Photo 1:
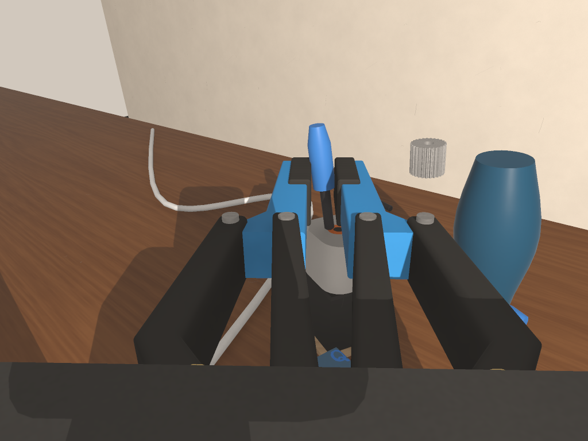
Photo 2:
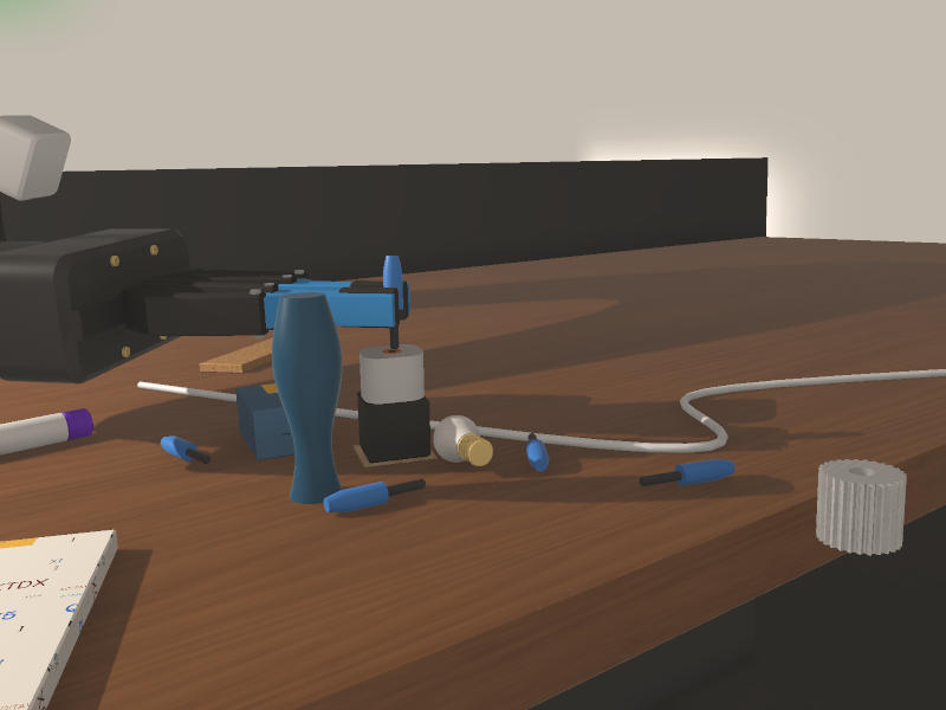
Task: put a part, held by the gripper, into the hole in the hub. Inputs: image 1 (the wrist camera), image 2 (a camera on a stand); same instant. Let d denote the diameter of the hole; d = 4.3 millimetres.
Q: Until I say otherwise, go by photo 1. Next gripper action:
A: Tilt the part's back end 7.3° right, pivoting on its tip. Shift the part 3.6 mm right. Then slide it straight in.

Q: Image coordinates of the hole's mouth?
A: (338,229)

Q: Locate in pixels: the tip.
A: (329,228)

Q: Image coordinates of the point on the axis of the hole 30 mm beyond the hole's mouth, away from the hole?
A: (340,156)

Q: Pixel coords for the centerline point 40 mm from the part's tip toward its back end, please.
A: (317,130)

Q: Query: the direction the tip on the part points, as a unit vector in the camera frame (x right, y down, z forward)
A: [0.14, 0.89, 0.43]

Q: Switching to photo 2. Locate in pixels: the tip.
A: (394,348)

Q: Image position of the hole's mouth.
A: (392,351)

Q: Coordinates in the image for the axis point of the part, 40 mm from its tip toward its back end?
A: (392,260)

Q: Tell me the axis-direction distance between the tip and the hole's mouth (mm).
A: 0.3 mm

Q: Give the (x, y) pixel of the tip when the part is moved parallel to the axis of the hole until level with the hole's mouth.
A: (394,349)

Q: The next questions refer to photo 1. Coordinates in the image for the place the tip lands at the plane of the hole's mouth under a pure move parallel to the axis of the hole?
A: (329,229)

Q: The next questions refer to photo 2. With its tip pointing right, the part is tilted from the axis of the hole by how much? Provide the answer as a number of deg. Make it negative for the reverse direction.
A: -0.6

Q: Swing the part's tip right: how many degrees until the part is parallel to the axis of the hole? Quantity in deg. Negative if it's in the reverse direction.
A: +0.6
